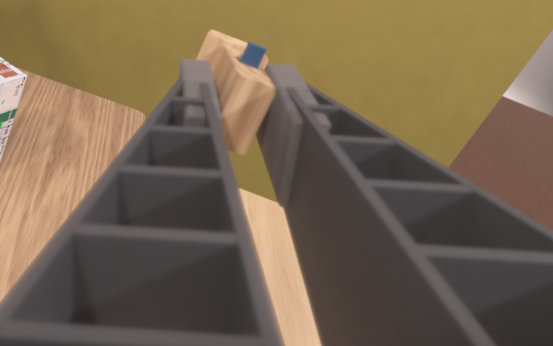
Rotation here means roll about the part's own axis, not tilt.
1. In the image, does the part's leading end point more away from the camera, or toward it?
away
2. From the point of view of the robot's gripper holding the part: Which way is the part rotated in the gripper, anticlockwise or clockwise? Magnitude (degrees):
18.1 degrees clockwise
